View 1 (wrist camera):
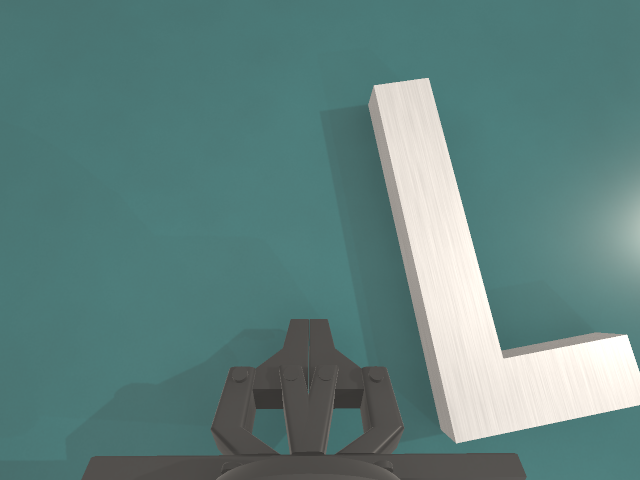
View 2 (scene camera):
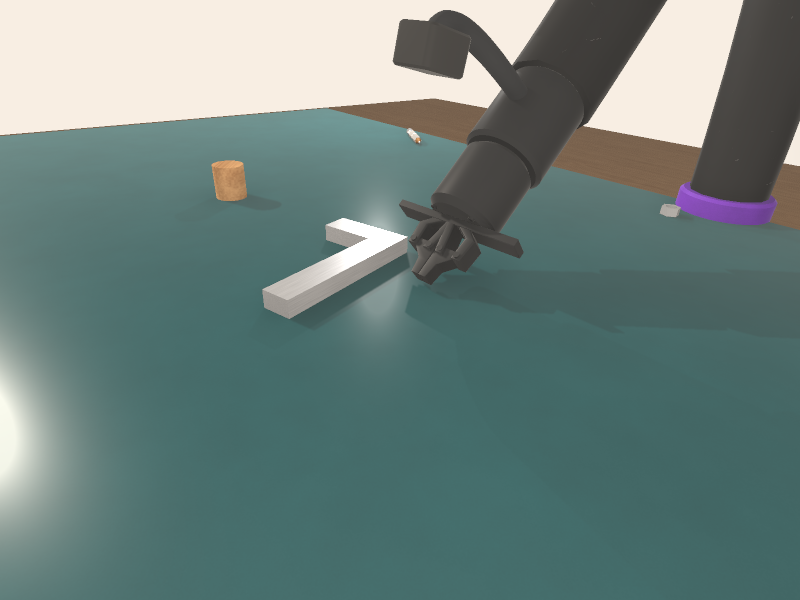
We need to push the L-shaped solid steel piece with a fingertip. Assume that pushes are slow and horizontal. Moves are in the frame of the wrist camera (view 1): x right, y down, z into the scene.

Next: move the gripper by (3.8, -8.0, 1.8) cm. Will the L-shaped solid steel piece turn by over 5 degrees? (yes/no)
yes

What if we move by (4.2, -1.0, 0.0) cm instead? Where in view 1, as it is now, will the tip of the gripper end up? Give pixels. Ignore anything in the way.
(424, 302)

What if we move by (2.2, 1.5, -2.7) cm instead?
(384, 407)

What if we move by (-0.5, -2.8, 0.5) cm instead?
(296, 250)

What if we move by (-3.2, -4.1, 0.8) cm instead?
(227, 217)
